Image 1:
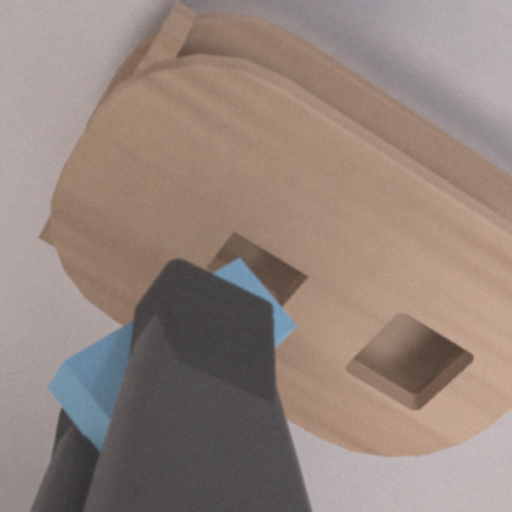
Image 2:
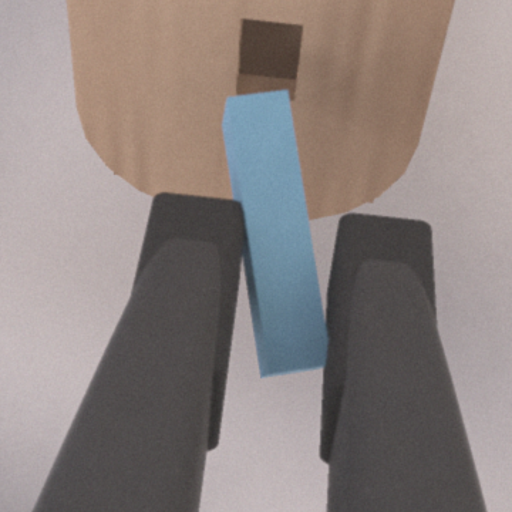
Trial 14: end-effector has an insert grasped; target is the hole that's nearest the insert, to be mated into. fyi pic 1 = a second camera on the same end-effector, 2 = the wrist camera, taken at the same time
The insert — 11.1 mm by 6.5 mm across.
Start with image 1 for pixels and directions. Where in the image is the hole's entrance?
(256, 272)

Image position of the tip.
(256, 304)

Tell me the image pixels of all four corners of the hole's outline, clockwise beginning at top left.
(234, 231), (308, 276), (278, 311), (205, 268)

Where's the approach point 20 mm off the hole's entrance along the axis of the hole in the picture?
(238, 366)

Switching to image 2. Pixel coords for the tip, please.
(253, 108)

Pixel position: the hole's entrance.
(268, 61)

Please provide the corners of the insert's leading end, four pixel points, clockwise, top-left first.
(226, 97), (287, 89), (277, 118), (221, 125)

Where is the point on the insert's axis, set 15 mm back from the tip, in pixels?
(274, 241)

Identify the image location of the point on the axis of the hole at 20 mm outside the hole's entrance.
(252, 190)

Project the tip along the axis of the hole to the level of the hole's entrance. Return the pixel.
(260, 57)

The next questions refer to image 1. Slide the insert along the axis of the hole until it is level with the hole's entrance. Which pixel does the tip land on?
(263, 268)

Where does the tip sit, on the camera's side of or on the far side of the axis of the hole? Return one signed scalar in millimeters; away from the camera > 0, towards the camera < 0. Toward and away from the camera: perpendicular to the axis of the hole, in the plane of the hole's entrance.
-0.8

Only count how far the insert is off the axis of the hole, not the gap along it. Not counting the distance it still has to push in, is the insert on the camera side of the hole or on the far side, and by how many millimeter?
On the camera side, 0.8 mm.

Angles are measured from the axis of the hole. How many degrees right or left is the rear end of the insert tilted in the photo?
33° left.

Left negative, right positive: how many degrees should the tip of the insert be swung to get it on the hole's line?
-33°

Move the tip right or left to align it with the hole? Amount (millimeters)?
0.8 mm left

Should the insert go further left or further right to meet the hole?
left
